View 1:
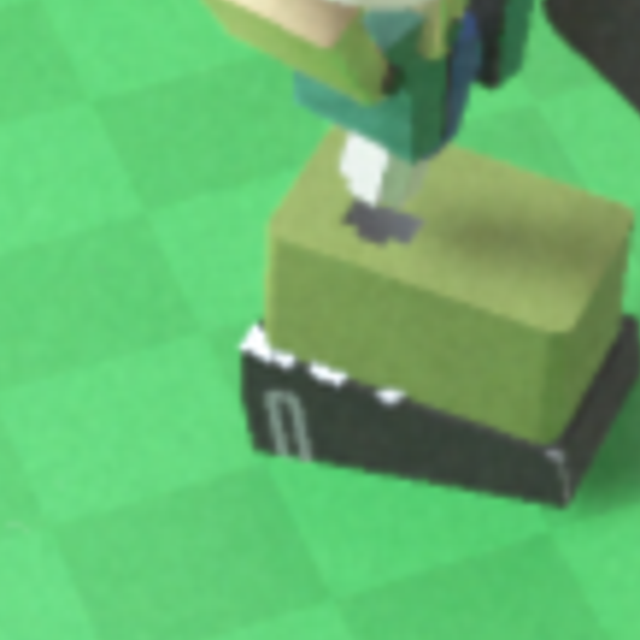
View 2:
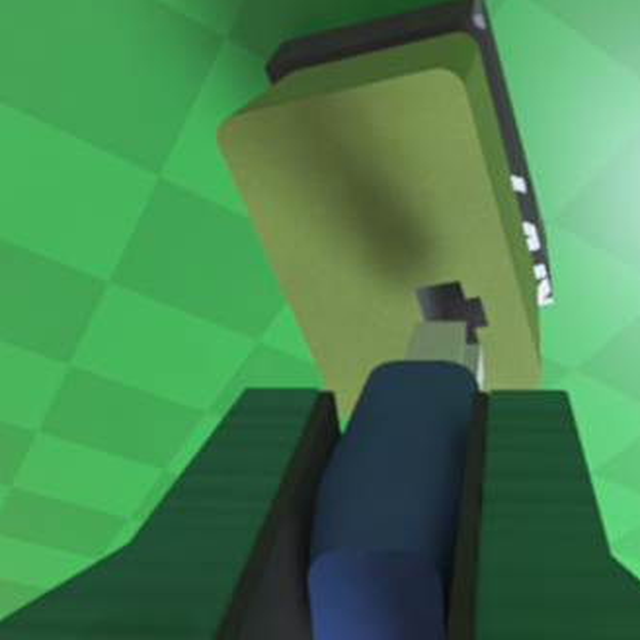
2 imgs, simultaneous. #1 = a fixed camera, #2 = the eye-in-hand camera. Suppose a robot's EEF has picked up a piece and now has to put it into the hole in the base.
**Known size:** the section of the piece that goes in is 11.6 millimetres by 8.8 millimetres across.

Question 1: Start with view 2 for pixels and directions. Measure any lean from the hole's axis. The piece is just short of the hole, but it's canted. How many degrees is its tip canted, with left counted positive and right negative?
-2°
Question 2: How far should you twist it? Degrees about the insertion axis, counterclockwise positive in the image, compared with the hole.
+12
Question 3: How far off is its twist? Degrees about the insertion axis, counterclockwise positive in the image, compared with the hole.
-12
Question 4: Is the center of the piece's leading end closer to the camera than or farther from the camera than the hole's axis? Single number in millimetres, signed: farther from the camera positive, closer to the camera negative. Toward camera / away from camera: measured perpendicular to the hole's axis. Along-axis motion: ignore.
1
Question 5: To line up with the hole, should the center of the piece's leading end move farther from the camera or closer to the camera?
closer
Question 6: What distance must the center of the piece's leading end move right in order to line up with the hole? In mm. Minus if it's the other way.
0
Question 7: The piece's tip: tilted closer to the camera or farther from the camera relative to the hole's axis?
farther
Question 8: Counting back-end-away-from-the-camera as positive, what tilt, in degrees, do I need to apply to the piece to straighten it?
10 degrees
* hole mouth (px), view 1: (382, 221)
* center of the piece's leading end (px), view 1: (380, 180)
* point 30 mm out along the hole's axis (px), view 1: (392, 76)
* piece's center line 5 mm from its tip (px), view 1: (386, 159)
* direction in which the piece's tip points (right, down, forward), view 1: [-0.32, 0.54, 0.78]
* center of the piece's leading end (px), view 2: (442, 360)
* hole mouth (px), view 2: (447, 317)
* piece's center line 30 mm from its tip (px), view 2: (399, 539)
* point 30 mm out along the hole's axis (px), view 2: (414, 496)
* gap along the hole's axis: 8 mm
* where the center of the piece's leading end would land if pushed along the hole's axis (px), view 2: (449, 322)
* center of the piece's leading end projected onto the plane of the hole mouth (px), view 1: (377, 219)
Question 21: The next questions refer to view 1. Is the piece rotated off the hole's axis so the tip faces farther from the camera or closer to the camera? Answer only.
farther
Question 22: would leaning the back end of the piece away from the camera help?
yes
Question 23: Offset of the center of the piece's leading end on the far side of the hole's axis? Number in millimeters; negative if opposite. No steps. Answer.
0
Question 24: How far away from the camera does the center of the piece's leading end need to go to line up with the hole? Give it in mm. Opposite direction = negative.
0
